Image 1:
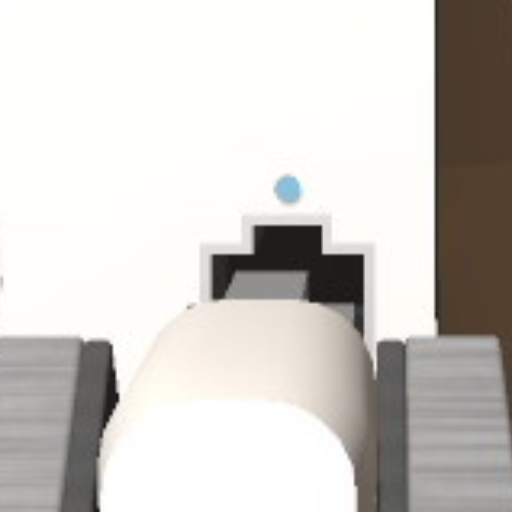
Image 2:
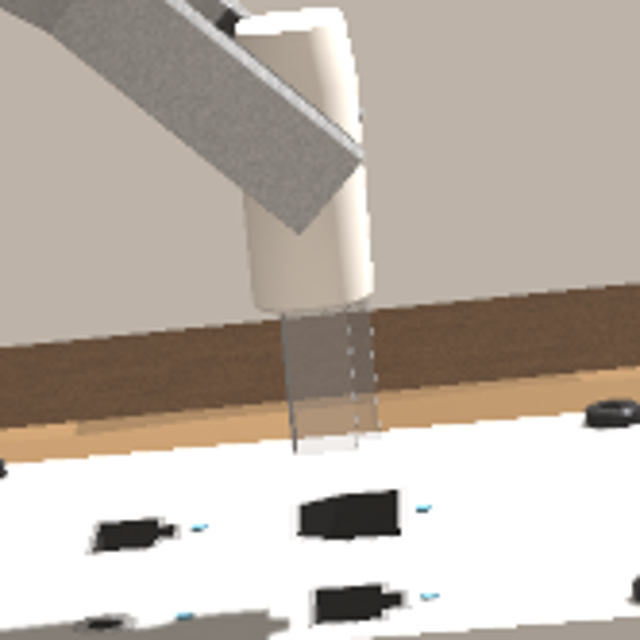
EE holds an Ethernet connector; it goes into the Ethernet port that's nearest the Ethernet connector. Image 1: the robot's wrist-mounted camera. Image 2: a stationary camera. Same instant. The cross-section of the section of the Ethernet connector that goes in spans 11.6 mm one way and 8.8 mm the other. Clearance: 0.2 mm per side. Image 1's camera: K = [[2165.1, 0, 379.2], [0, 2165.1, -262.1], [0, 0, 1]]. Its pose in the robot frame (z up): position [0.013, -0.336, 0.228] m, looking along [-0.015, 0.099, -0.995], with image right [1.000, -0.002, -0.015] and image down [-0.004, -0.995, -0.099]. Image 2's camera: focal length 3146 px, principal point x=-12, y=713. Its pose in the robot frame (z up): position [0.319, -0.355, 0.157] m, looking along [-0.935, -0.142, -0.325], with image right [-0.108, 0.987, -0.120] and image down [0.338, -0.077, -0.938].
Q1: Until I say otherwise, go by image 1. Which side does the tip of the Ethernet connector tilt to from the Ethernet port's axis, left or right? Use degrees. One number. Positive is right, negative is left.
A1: -1

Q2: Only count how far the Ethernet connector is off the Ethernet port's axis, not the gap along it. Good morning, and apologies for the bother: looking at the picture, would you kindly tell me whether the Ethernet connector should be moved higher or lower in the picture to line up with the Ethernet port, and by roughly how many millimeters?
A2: Higher, by 0.8 mm
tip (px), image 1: x=271, y=352
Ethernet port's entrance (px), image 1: x=287, y=299
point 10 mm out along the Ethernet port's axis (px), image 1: x=279, y=320
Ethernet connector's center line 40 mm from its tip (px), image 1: x=232, y=495
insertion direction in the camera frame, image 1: [0.02, 0.10, 0.99]
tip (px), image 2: x=326, y=439
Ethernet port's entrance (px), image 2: x=348, y=604
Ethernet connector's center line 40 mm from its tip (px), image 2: x=291, y=49
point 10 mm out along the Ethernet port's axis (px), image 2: x=340, y=512
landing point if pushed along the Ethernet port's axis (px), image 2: x=340, y=604
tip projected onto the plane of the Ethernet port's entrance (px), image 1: x=286, y=309
